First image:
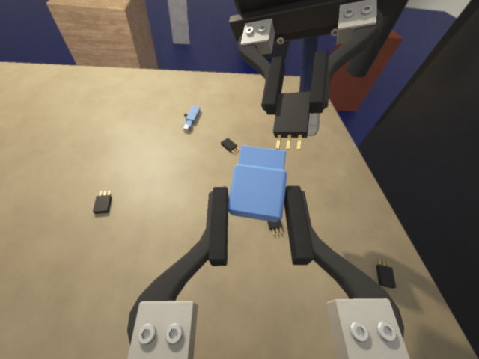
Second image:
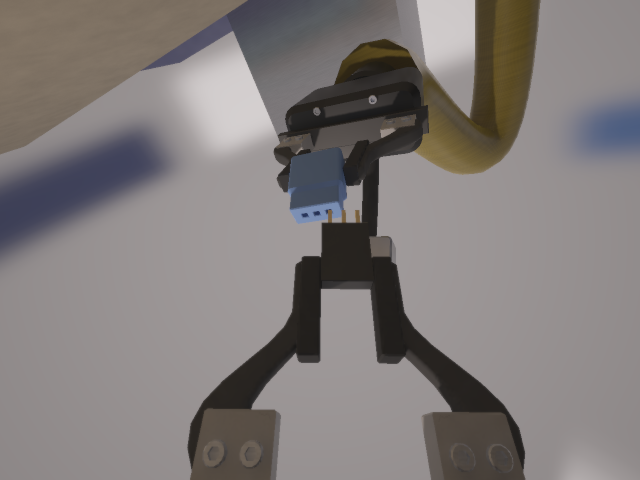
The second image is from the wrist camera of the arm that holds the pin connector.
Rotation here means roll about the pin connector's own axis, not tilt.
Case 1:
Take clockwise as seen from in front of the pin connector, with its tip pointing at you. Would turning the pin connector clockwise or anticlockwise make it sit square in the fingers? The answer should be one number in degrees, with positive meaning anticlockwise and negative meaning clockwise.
0
